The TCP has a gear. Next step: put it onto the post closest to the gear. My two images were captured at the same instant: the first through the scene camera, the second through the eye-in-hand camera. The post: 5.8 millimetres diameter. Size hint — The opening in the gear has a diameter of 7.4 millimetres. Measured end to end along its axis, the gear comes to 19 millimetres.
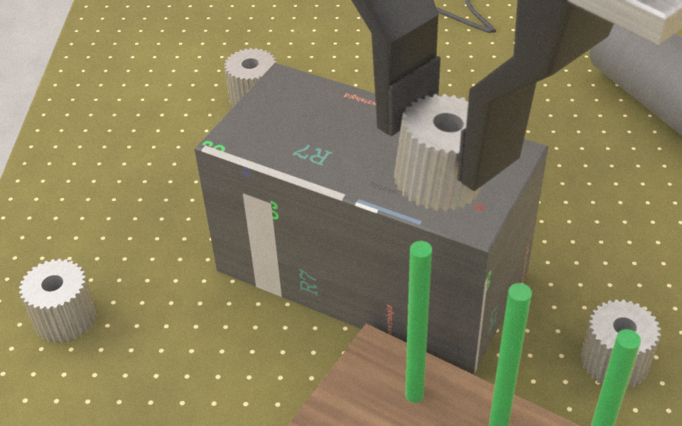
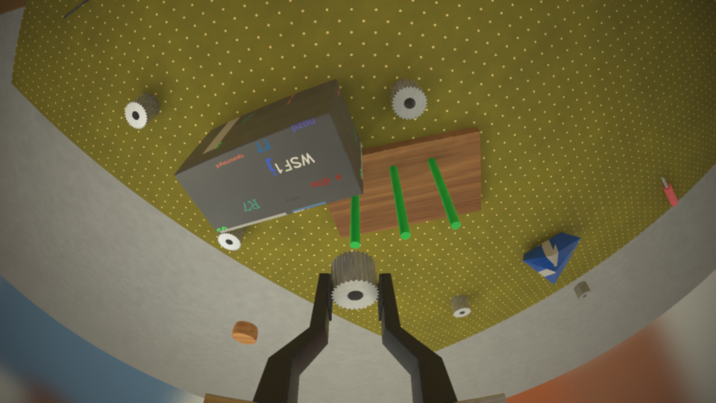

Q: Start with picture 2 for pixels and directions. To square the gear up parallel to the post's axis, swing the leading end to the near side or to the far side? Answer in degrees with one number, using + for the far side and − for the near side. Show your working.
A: Leading end at (353, 266)
10 mm back along its center line: (354, 281)
If it were straight, that would be at (353, 282)
The difference has a component of 1.0 px to the near side
At about 1.23 px/mm, that's 1.0 / 1.23 = 0.8 mm
Its rear end leans asin(0.8 / 10) = 5° that way, so its leading end points to the far side
So: -5
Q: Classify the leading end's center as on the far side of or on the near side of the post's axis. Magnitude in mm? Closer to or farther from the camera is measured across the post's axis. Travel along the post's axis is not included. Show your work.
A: Picture 2: leading end at (353, 266), post at (355, 245)
Picture 1: leading end at (437, 180), post at (421, 249)
Let g be the gap along the axis, d the offset away from picture 2's camera, and s the offset to the right in picture 2
s ≈ -0.9 mm
In picture 2 it looks 10.7 mm out along the axis: 0.73 g + 0.69 d = 10.7
In picture 1 it looks 17.5 mm out along the axis: 0.67 g - 0.55 d - 0.49 s = 17.5
Solving: g = 20.4 mm, d = -6.1 mm
So: 6.1 mm to the near side
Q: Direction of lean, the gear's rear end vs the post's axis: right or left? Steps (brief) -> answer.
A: Leading end at (353, 266)
10 mm back along its center line: (354, 281)
If it were straight, that would be at (353, 282)
The difference has a component of 1.1 px right
At about 2.1 px/mm, that's 1.1 / 2.1 = 0.5 mm
Its rear end leans asin(0.5 / 10) = 3° that way, so its leading end points left
So: Right
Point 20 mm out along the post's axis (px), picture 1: (423, 195)
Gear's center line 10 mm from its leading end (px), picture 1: (443, 150)
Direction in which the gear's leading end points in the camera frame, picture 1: [-0.07, 0.71, 0.70]
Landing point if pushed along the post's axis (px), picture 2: (353, 237)
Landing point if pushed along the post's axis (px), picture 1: (434, 235)
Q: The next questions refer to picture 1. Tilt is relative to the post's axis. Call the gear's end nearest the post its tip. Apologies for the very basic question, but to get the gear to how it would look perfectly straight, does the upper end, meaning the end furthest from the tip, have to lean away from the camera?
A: No
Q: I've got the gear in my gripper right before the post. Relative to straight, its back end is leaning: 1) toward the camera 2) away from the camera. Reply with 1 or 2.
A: 2
